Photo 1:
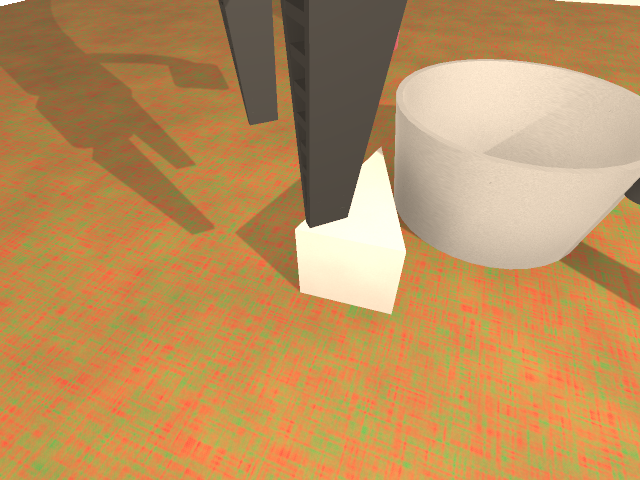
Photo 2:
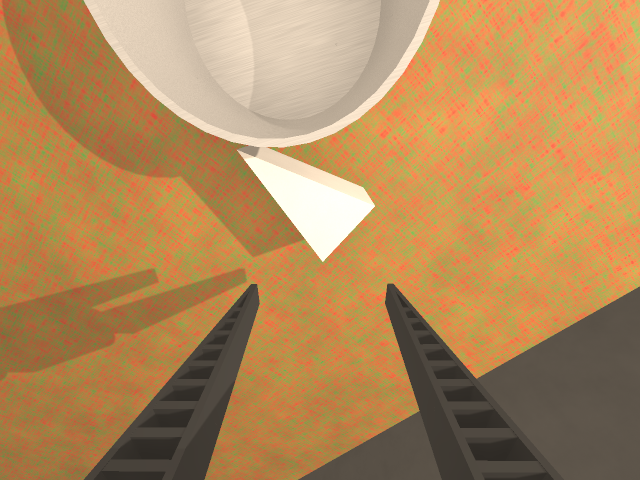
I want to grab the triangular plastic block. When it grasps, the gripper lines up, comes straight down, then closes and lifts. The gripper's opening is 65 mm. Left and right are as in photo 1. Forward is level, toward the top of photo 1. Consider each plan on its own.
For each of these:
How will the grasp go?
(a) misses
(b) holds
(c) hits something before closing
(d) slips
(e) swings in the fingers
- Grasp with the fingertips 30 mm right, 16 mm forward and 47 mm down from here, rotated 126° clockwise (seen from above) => b
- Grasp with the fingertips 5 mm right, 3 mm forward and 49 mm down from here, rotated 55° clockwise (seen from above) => c
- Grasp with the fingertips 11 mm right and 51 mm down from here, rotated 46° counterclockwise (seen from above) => c
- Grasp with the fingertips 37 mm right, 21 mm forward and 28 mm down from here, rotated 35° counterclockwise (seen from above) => a
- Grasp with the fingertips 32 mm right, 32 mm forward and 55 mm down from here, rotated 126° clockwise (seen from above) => c
